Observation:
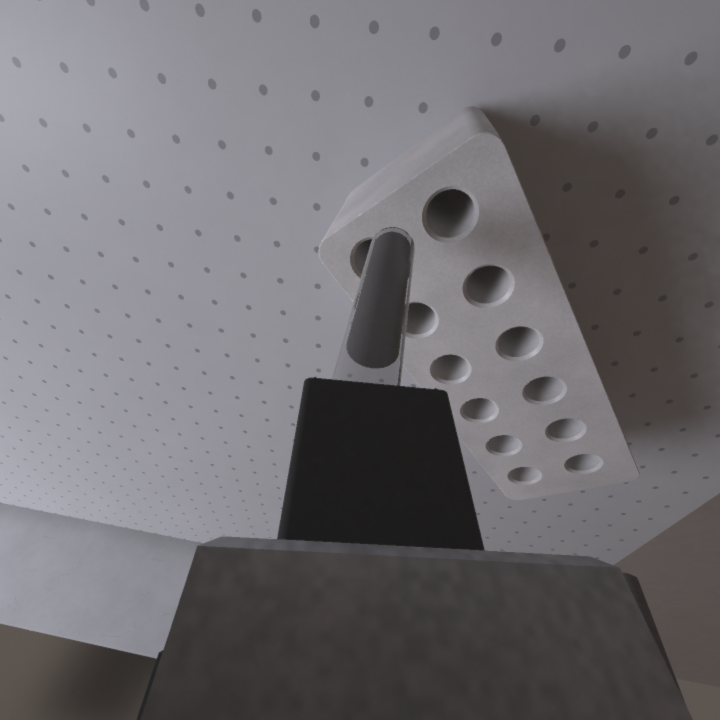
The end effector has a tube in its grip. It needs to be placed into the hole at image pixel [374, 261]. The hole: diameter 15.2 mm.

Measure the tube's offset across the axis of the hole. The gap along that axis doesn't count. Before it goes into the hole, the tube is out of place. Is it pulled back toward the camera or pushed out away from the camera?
Pulled back
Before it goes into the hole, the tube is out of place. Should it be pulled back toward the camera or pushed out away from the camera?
Pushed out
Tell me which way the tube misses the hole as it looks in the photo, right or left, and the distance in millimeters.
Right, 5 millimeters
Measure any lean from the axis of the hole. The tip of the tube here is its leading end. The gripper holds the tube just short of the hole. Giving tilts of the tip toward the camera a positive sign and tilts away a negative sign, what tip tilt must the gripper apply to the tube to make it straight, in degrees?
-3°
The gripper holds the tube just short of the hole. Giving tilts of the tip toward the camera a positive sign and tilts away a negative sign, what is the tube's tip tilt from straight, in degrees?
+3°
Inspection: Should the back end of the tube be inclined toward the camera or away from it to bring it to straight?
The back end should be inclined 3° toward the camera.
